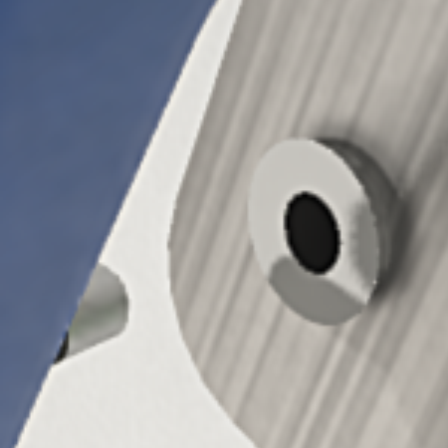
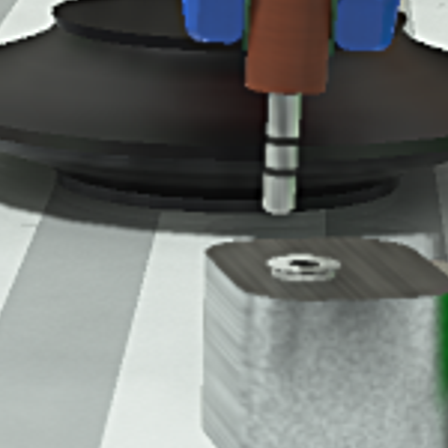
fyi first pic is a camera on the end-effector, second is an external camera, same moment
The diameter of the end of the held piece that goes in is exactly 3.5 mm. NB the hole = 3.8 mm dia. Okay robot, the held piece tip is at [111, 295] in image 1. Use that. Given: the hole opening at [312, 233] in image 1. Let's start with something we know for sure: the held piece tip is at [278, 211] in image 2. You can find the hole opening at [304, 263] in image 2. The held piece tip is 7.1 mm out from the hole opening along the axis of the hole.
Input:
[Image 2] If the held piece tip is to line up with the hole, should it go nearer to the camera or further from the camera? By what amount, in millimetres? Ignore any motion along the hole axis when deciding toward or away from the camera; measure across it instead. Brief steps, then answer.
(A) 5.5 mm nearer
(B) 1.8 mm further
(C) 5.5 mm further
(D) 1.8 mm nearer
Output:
Image 2: leading end at [278, 211], hole at [304, 263]
Image 1: leading end at [111, 295], hole at [312, 233]
Let g be the gap along the axis, d the offset away from image 2's camera, and s the offset to the right in image 2
s ≈ -3.1 mm
In image 2 it looks 5.8 mm out along the axis: 0.98 g + 0.21 d = 5.8
In image 1 it looks 9.5 mm out along the axis: 0.76 g - 0.6 d - 0.25 s = 9.5
Solving: g = 7.1 mm, d = -5.5 mm
So: C
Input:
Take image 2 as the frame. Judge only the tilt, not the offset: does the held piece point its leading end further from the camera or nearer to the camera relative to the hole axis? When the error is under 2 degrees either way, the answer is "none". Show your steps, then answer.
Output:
If it were straight, the held piece would be seen about 79° from end-on
It's seen about 79° from end-on
Its tail end leans 79 - 79 = 0°
So: none
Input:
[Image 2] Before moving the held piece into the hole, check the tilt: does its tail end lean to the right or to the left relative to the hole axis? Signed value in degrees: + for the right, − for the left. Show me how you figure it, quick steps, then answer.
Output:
Leading end at [278, 211]
20 mm back along its center line: [288, 33]
If it were straight, that would be at [282, 33]
The difference has a component of 6.3 px to the right
At about 8.99 px/mm, that's 6.3 / 8.99 = 0.7 mm
Its tail end leans asin(0.7 / 20) = 2° that way, so its leading end points to the left
So: 2
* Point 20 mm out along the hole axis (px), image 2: [308, 90]
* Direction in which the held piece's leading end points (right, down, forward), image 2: [-0.06, 0.94, 0.32]
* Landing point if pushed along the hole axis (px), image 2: [276, 273]
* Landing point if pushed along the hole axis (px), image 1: [226, 249]
